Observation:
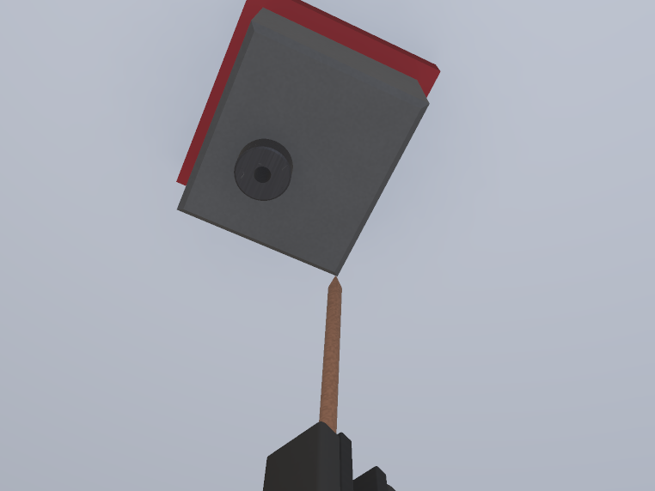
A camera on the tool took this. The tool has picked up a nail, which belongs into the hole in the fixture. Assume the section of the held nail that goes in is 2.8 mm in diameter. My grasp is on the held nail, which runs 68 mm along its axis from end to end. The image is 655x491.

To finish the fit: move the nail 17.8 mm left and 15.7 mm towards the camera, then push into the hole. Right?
Not yet. Swing the nail's rear end 7° towards the camera, pivoting on its tip. Then make that move, and push it straight in.
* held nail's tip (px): (335, 276)
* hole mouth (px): (262, 174)
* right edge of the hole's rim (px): (270, 175)
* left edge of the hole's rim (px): (253, 173)
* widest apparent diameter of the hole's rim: 17 px
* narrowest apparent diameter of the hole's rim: 16 px
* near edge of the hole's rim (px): (263, 166)
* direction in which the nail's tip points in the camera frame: [0.06, -0.53, 0.85]
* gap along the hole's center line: 11.9 mm
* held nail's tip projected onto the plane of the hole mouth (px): (335, 251)
